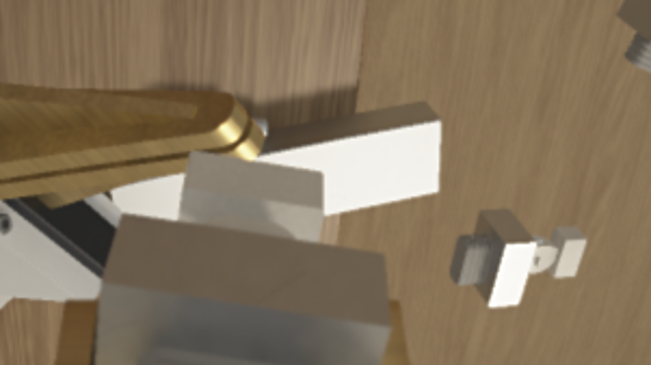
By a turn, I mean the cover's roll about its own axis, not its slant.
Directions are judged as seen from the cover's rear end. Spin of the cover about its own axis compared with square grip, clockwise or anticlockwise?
clockwise

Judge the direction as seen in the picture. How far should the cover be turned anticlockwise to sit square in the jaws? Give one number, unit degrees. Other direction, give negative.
8

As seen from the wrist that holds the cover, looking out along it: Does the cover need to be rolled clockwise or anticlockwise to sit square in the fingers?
anticlockwise

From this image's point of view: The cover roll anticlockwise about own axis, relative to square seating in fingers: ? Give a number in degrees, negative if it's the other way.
-8
